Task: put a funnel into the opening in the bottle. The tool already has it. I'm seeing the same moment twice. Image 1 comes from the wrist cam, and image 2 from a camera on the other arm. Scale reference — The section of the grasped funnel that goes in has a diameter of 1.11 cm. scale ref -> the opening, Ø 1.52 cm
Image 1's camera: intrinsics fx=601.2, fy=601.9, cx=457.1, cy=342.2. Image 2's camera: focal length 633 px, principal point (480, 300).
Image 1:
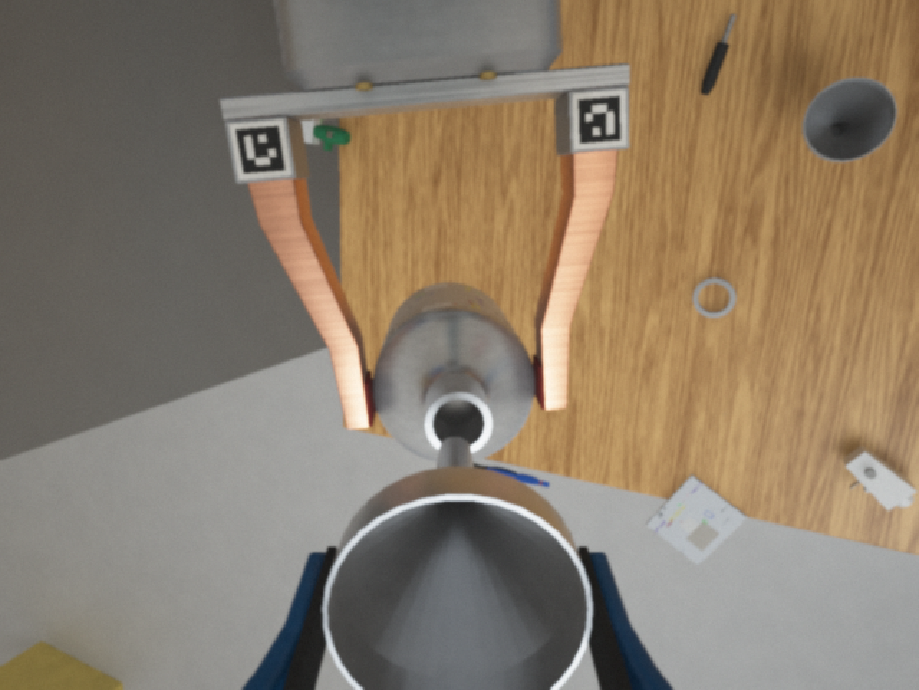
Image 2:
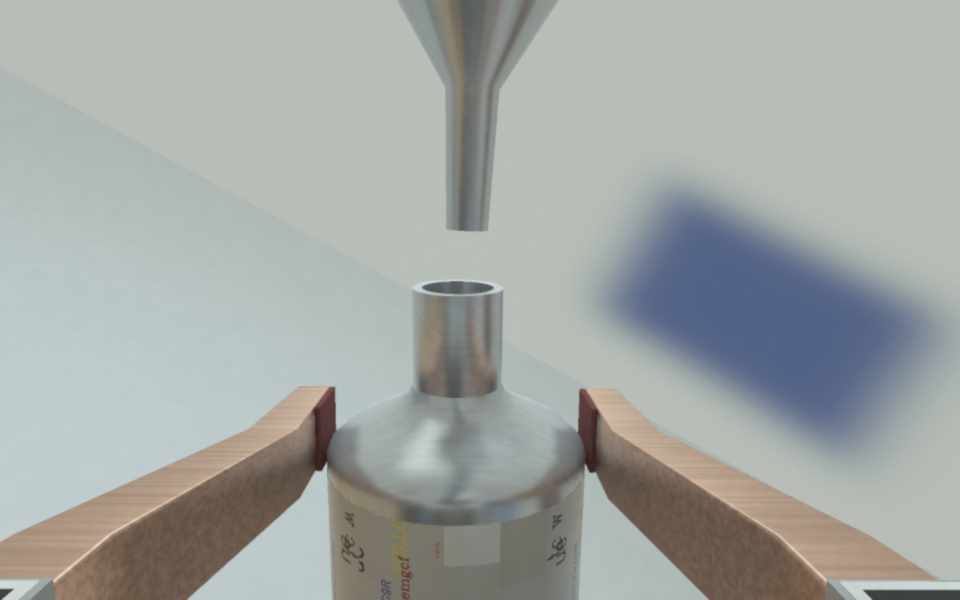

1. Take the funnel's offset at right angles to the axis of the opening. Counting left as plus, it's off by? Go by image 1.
1.8 mm
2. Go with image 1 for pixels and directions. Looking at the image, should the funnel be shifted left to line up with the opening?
No
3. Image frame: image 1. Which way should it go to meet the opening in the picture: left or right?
Right
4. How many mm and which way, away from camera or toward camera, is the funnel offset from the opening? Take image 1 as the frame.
3.2 mm away from the camera.
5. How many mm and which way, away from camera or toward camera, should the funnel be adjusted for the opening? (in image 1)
3.2 mm toward the camera.
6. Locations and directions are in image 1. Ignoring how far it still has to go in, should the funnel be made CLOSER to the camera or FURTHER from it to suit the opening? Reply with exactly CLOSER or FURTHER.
CLOSER
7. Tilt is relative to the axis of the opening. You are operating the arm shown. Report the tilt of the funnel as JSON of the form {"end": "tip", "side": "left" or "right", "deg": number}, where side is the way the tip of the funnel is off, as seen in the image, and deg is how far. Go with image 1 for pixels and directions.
{"end": "tip", "side": "right", "deg": 2}
